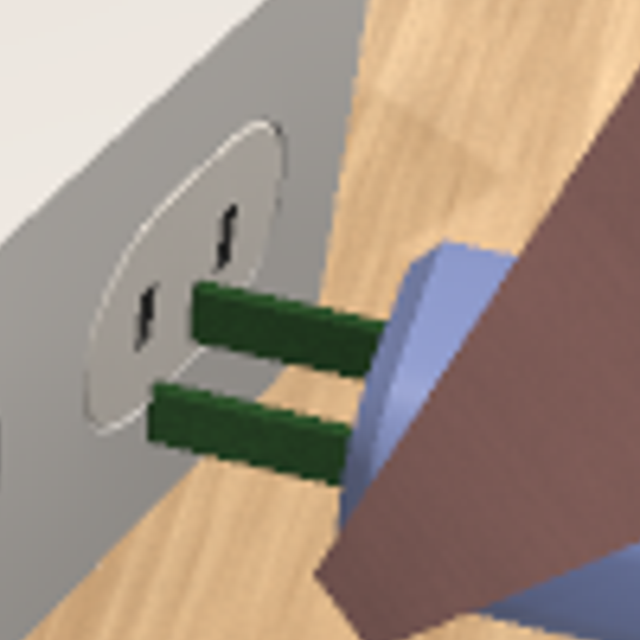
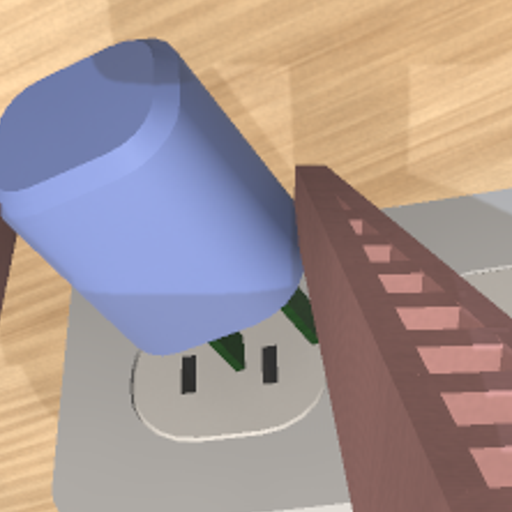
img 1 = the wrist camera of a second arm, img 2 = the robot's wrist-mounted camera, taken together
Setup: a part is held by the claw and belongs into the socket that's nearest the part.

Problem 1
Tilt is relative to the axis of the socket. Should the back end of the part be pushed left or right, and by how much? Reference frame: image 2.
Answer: Right, 17°

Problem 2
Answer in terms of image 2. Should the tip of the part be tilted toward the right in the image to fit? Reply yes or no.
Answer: no

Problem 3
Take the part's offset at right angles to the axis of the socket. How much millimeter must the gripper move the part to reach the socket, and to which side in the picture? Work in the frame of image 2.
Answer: 8.4 mm to the left

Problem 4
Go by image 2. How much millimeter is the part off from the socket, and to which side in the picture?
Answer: 8.4 mm to the right
